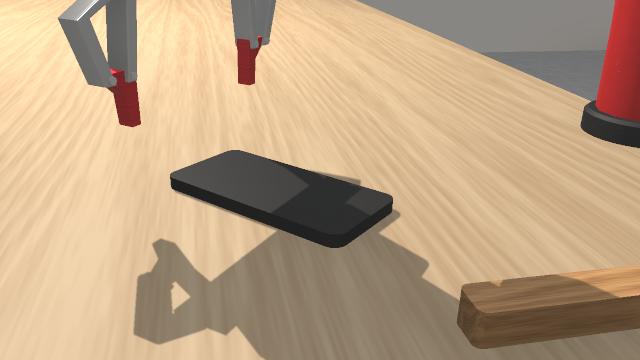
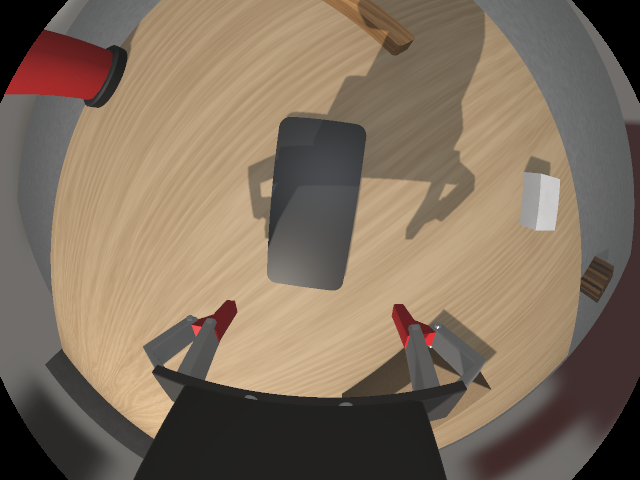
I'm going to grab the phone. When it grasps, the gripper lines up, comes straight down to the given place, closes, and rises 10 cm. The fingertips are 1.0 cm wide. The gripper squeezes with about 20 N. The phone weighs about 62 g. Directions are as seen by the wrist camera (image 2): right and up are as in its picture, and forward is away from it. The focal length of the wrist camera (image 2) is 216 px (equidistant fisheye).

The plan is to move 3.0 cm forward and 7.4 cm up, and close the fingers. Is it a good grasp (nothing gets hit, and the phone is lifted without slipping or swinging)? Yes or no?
Yes

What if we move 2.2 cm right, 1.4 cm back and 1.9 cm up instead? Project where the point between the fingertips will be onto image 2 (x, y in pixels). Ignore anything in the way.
[348, 289]

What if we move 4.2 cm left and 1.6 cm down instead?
[253, 330]

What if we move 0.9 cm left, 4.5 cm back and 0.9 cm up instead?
[290, 324]

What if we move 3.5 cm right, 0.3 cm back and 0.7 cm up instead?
[365, 302]

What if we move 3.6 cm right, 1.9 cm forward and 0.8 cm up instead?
[361, 292]

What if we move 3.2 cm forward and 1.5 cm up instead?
[313, 281]
